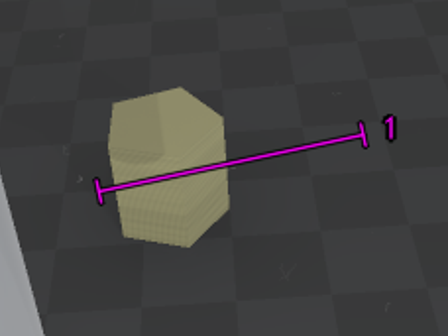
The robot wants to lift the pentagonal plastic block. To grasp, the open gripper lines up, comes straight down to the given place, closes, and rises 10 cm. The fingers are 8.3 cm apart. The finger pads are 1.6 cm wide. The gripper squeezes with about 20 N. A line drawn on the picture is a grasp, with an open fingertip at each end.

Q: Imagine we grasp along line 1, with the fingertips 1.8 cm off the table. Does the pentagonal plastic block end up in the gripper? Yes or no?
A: Yes
